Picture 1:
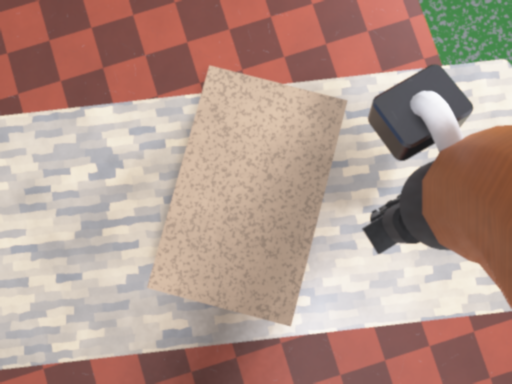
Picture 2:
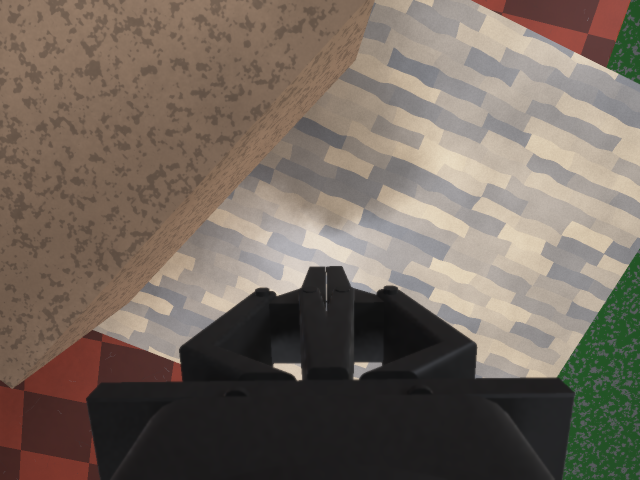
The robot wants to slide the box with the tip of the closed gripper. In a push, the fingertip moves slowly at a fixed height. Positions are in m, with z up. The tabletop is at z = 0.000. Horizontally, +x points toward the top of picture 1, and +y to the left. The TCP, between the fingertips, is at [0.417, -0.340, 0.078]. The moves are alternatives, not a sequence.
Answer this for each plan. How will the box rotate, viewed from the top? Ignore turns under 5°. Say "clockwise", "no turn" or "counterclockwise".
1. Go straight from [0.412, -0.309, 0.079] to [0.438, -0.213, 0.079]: no turn
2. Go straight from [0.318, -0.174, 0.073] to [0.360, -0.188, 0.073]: no turn
